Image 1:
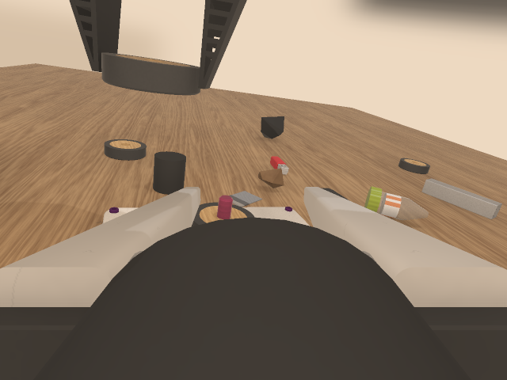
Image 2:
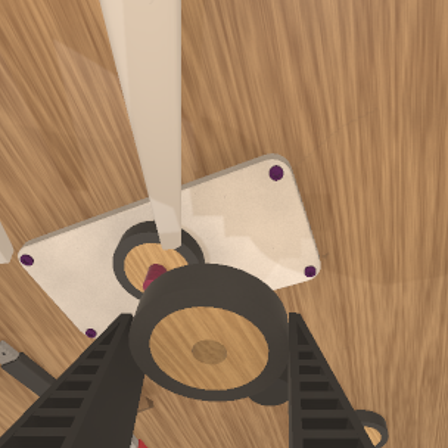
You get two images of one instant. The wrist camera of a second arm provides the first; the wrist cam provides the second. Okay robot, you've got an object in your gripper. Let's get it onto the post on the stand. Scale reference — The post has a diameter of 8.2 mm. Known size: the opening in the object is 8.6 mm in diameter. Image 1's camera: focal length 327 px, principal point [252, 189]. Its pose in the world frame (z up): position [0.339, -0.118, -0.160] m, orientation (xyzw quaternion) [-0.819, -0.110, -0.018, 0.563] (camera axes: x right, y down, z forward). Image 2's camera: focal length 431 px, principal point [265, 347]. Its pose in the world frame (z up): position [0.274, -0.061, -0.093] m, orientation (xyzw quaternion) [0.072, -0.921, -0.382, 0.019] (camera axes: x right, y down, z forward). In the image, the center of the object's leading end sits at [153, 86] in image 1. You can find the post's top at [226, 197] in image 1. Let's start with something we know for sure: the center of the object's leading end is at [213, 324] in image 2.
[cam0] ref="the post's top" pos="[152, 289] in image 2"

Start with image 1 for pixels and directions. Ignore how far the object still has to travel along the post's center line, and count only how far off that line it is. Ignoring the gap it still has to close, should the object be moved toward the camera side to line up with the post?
No
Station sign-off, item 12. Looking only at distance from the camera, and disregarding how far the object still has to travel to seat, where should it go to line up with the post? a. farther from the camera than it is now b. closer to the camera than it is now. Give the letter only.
a
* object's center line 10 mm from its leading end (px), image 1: [154, 61]
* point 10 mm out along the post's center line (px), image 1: [228, 181]
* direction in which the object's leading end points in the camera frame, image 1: [-0.15, 0.92, 0.36]
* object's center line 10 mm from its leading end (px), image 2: [209, 351]
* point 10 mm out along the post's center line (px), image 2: [146, 304]
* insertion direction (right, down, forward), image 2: [0.02, -0.71, 0.71]
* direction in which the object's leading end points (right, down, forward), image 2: [0.02, -0.71, 0.71]
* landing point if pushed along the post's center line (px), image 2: [231, 213]
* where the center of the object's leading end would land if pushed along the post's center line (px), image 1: [147, 214]
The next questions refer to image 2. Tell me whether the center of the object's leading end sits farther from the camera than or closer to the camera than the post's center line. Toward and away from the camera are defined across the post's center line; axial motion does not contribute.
closer
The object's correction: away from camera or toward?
Away from the camera.
